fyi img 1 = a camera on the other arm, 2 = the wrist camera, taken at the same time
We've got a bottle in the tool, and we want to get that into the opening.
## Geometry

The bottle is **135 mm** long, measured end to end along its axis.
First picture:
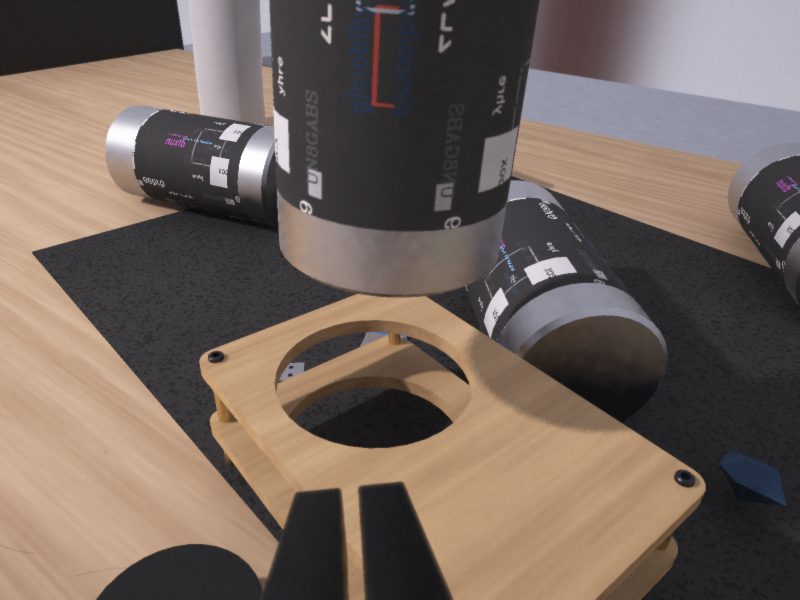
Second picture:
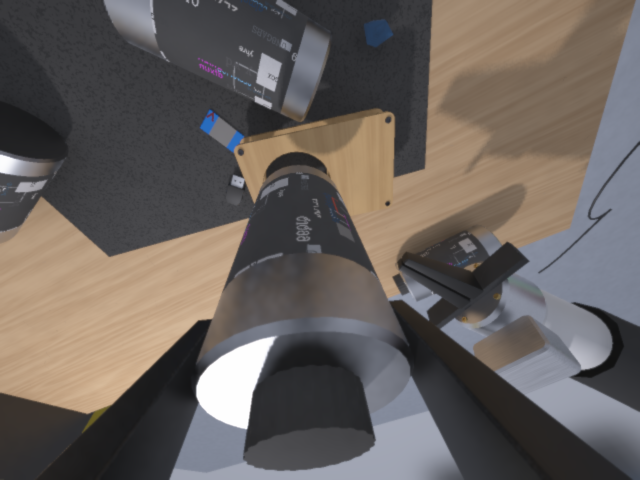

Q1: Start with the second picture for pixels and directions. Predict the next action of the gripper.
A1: Tilt the bottle's tail end 2° to the far side, pivoting on its leading end. Move the bottle 4 mm to the far side. Then slide it straight in.
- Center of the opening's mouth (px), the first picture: (374, 375)
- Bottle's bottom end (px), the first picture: (389, 246)
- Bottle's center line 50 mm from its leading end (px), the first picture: (400, 60)
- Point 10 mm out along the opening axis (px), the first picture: (374, 350)
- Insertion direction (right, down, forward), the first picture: [-0.03, 0.85, 0.53]
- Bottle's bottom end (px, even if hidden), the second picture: (299, 206)
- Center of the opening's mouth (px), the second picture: (297, 187)
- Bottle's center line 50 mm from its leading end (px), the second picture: (301, 244)
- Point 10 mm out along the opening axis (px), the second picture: (298, 191)
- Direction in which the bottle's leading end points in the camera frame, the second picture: [-0.10, -0.55, 0.83]
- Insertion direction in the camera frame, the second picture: [-0.11, -0.58, 0.80]
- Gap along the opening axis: 46 mm
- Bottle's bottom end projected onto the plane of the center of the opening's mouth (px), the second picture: (298, 183)
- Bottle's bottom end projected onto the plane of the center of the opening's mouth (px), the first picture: (385, 372)
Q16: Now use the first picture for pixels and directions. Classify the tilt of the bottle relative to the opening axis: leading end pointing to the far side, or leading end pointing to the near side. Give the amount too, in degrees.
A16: Near side, 2°
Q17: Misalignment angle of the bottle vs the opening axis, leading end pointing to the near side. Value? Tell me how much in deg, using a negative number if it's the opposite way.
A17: 2
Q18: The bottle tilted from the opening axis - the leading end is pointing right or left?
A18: Left
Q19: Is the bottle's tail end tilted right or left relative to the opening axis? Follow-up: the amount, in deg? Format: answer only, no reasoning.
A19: Right, 2°
